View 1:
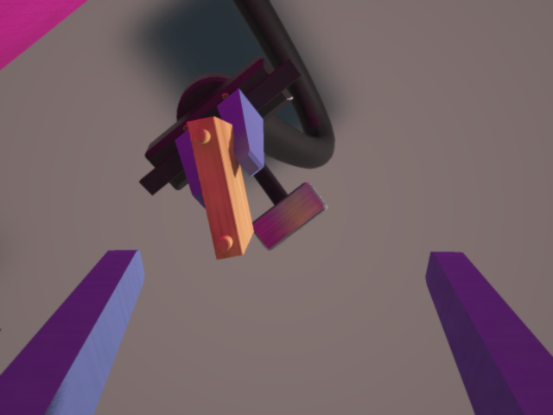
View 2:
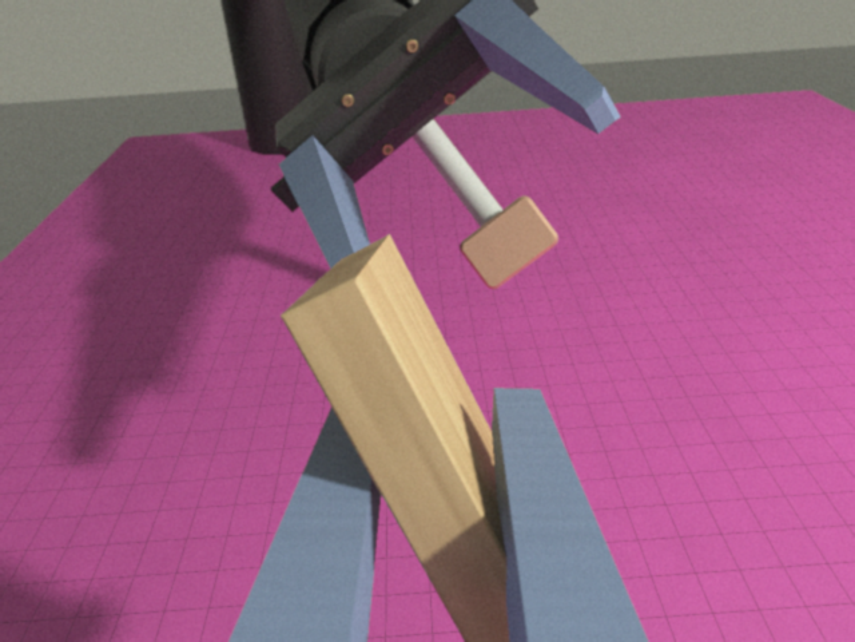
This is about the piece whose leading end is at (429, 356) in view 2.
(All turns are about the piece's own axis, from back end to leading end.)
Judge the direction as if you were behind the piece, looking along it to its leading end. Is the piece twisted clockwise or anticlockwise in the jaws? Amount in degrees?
Anticlockwise, 27°
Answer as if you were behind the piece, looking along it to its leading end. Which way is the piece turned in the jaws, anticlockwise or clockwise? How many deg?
Anticlockwise, 27°
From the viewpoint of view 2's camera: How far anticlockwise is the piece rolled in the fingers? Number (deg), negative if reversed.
27
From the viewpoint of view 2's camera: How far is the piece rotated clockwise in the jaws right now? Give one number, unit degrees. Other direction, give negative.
-27
